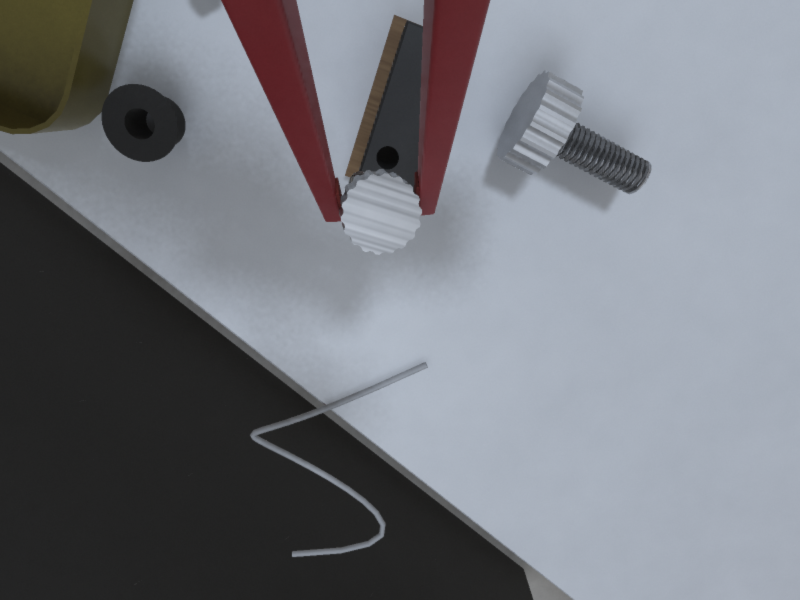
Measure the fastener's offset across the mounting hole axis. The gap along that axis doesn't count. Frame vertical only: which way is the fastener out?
Toward the bottom
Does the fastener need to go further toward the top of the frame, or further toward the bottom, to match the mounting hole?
Further toward the top
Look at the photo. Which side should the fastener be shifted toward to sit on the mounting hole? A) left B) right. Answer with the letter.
B
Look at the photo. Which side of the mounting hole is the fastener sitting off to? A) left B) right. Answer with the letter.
A
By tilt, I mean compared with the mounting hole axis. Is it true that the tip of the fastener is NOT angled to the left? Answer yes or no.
no
